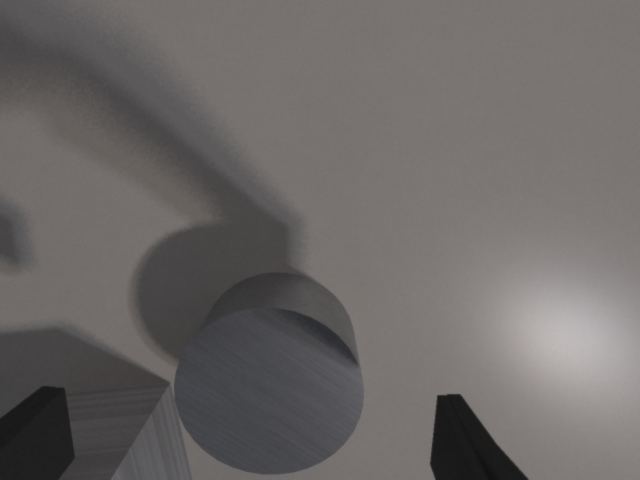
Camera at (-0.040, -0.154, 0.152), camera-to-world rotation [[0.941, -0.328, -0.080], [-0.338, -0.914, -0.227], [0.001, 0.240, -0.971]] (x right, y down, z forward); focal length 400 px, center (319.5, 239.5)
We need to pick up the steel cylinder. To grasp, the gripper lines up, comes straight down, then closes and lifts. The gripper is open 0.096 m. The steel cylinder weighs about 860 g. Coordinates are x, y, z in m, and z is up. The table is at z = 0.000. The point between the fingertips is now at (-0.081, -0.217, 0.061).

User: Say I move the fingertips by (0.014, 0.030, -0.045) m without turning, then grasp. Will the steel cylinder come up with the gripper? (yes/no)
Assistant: no
